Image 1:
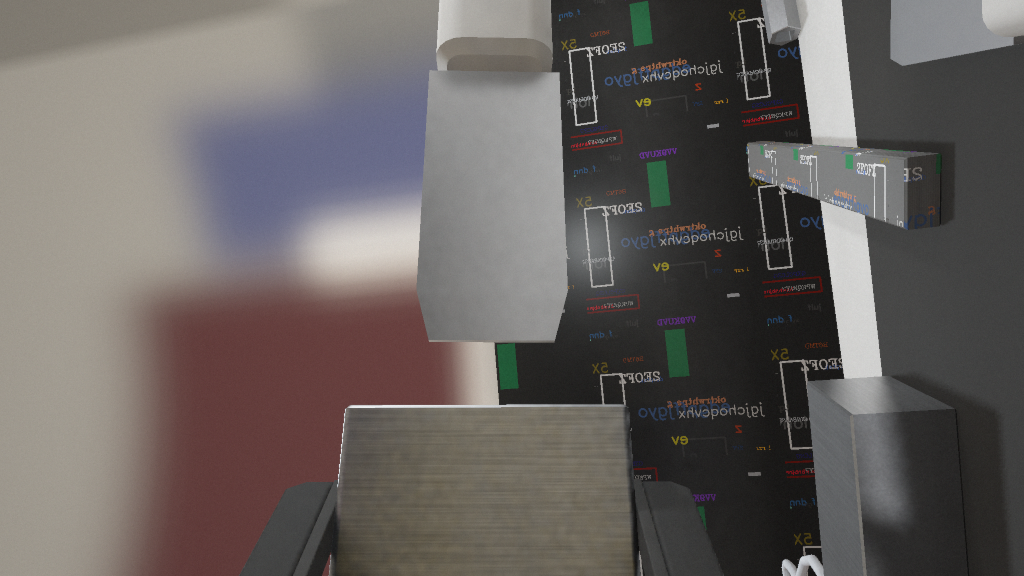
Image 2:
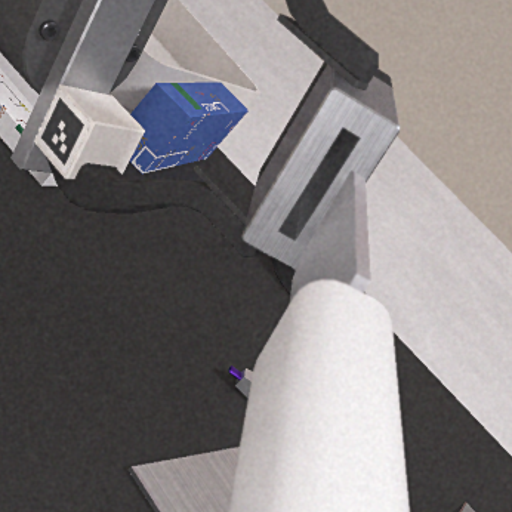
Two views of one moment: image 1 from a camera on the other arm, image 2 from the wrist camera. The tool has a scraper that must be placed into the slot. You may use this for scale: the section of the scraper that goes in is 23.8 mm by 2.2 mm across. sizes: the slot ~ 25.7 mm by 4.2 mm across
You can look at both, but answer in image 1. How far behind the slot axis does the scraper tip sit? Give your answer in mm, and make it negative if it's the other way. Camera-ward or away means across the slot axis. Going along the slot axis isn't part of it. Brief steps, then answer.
Image 1: tip at (491, 341), slot at (489, 414)
Image 2: tip at (328, 214), slot at (318, 185)
Let g be the gap along the axis, d the offset away from image 1's camera, and s the offset to the right in image 1
s ≈ 0.2 mm
In image 1 it looks 11.1 mm out along the axis: 0.99 g - 0.17 d = 11.1
In image 2 it looks 2.5 mm across the axis (right is positive): 0.92 d - 0.39 s = 2.5
Solving: g = 11.7 mm, d = 2.8 mm
Answer: 2.8

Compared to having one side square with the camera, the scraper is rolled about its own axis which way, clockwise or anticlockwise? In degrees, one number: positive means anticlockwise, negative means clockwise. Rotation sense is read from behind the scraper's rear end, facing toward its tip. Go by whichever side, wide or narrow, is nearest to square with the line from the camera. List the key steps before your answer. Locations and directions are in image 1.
Across its tip, its midline runs from (428, 340) to (554, 341)
Square to the camera, that would run from (428, 340) to (554, 341)
So it's rolled about 0°
Answer: 0

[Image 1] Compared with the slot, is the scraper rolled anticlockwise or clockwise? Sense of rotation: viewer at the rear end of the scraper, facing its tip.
anticlockwise
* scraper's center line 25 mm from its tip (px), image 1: (493, 198)
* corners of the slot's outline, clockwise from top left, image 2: (342, 126), (360, 137), (295, 241), (277, 231)
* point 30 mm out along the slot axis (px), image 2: (312, 243)
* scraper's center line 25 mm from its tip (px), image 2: (326, 268)
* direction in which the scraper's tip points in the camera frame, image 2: [0.00, -0.47, 0.88]
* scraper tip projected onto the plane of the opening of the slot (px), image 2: (330, 193)
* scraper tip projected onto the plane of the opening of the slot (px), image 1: (490, 418)

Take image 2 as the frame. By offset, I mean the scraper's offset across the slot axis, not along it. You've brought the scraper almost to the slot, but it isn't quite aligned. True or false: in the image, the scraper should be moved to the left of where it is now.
True

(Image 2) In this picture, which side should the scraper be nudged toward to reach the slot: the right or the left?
It should be nudged toward the left.

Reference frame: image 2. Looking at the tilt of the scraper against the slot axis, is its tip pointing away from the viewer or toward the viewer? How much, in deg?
0 deg
